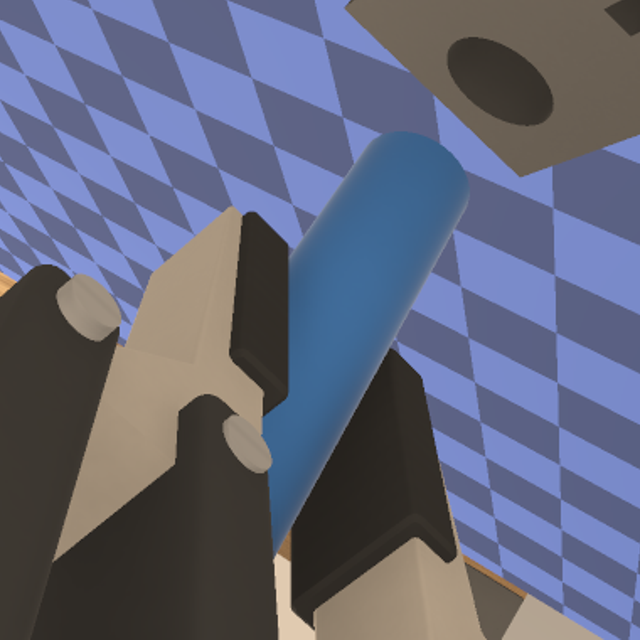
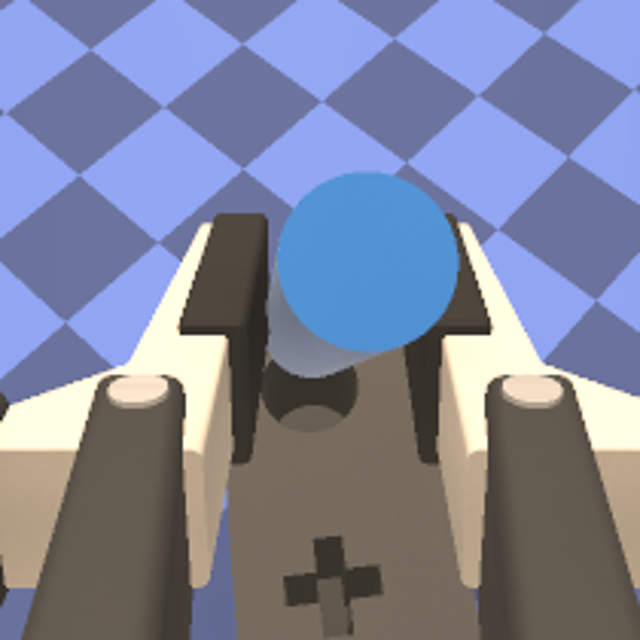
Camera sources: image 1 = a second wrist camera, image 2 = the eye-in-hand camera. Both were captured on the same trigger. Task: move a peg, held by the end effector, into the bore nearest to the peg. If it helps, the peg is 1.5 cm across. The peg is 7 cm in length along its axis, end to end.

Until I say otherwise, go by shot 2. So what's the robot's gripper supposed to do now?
Swing the peg's back end 4° to the left and 22° away from the viewer, pivoting on its tip. Shift the peg 0.001 m to the left and 0.002 m toward the viewer. Then slide it straight in.
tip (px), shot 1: (413, 180)
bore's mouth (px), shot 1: (499, 82)
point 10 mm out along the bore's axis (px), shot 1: (460, 134)
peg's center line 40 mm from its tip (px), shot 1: (279, 397)
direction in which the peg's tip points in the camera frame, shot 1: [0.42, -0.55, 0.72]
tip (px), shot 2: (312, 327)
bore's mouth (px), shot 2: (309, 386)
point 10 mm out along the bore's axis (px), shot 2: (308, 361)
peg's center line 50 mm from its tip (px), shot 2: (344, 288)
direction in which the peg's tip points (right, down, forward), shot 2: [-0.09, 0.13, 0.99]
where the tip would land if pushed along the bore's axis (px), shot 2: (314, 377)
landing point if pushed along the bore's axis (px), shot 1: (487, 80)

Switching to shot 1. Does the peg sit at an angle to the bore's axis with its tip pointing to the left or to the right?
left
